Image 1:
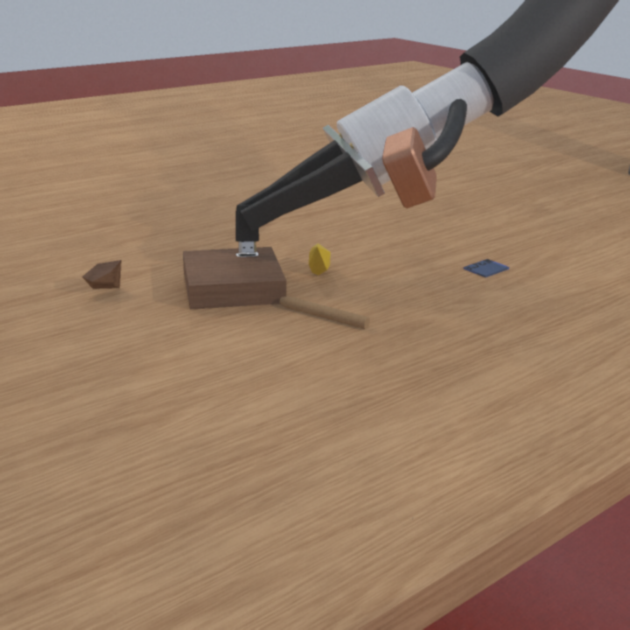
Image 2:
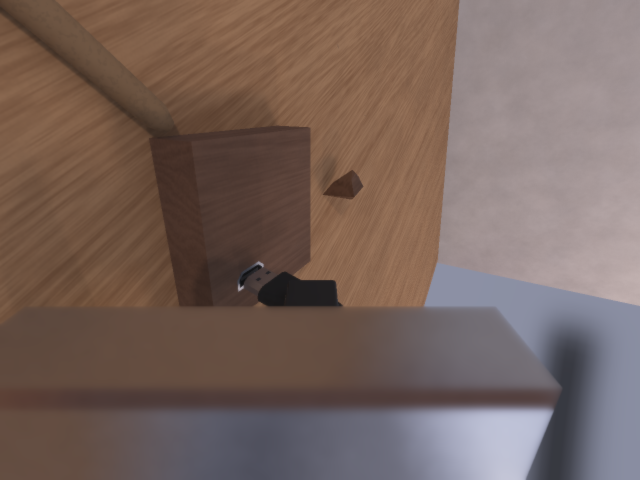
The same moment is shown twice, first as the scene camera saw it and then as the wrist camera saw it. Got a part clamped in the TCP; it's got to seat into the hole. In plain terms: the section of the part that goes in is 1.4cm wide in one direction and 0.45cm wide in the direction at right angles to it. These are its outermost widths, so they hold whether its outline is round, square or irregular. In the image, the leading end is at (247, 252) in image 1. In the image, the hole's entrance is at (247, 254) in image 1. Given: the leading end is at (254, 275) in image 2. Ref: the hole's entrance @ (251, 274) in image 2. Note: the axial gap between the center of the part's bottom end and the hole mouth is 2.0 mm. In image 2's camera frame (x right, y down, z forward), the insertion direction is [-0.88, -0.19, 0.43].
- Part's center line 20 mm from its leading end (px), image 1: (247, 227)
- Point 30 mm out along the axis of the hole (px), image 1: (247, 219)
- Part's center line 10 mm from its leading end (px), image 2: (273, 286)
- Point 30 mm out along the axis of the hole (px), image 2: (313, 292)
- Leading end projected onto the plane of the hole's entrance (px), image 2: (251, 274)
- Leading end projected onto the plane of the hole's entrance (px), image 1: (247, 254)
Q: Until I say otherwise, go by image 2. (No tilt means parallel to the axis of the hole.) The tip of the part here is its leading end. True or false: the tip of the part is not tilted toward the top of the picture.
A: False
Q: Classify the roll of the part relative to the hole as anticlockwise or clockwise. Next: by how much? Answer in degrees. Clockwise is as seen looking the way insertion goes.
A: 1° anticlockwise
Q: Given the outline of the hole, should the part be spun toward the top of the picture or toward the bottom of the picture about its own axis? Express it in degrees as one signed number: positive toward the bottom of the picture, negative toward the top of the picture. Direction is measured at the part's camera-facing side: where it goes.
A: -1
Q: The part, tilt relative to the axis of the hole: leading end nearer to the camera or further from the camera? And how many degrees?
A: 6° nearer
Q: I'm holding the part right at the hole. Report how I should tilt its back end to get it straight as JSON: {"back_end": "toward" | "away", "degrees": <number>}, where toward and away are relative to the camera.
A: {"back_end": "toward", "degrees": 6}
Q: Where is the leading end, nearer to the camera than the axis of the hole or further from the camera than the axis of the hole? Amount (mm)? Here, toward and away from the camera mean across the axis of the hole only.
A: 0 mm
